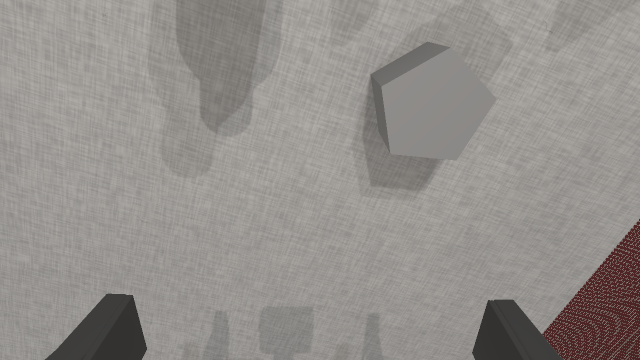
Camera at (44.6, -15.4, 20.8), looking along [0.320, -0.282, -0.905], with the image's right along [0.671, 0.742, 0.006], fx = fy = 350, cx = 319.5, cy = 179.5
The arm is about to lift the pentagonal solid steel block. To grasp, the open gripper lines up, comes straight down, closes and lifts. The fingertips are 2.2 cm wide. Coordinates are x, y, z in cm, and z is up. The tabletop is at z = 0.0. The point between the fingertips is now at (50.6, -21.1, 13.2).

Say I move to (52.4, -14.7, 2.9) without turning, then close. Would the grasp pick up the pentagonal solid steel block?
Yes

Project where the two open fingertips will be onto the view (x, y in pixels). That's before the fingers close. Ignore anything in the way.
(331, 125) and (521, 129)
